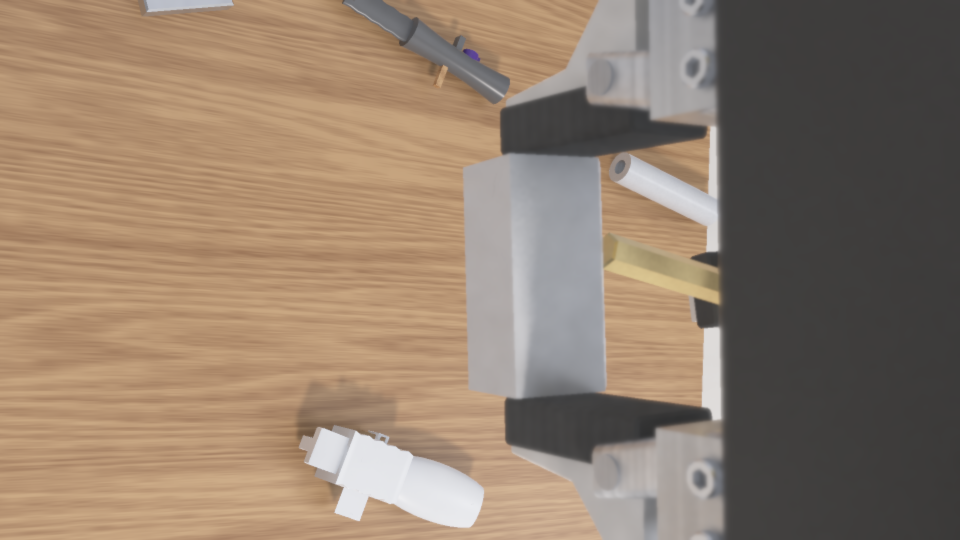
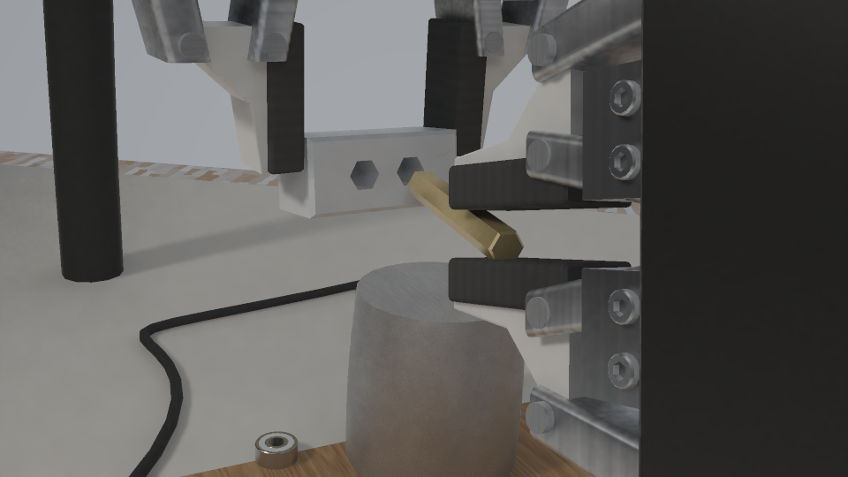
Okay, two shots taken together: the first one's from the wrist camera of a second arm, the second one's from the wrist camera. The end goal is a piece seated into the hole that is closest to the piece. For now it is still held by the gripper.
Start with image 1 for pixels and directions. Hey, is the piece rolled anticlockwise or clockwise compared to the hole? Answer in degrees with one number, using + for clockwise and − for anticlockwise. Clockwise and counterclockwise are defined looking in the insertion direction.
-1

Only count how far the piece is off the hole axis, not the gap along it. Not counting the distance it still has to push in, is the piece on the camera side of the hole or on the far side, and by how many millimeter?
On the far side, 1.8 mm.

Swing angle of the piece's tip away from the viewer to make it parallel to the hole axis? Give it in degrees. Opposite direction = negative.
7

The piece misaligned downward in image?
Yes

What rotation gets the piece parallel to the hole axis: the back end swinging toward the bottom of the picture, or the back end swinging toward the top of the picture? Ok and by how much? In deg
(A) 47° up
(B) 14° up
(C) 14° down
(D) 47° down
B
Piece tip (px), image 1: (604, 250)
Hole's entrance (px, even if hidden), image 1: (577, 241)
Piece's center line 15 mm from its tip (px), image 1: (669, 270)
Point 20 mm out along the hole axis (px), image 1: (679, 241)
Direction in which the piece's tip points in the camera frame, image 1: [-0.82, -0.23, -0.53]
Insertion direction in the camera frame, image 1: [-0.90, 0.01, -0.44]
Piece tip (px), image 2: (421, 183)
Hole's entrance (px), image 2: (410, 171)
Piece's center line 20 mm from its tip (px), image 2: (455, 209)
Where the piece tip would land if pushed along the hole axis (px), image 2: (405, 180)
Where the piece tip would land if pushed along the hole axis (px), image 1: (571, 250)

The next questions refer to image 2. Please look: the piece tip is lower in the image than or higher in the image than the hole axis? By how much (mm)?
2.1 mm lower

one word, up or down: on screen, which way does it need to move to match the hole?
up
